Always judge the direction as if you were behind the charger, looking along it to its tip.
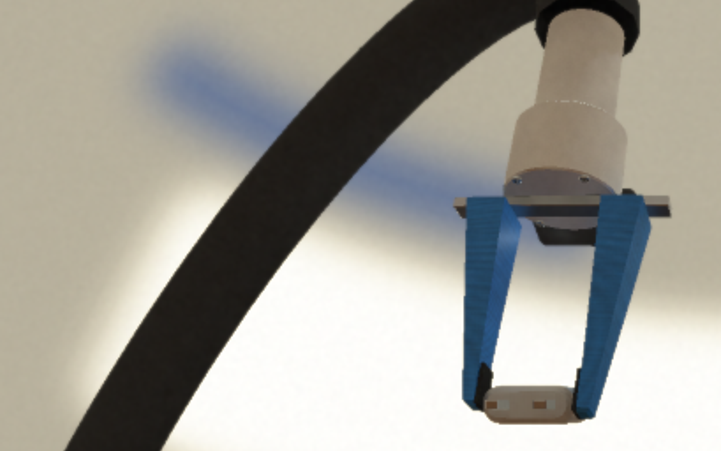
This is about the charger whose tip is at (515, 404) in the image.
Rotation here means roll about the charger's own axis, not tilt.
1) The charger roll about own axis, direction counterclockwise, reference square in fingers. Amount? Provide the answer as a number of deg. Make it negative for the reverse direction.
-4
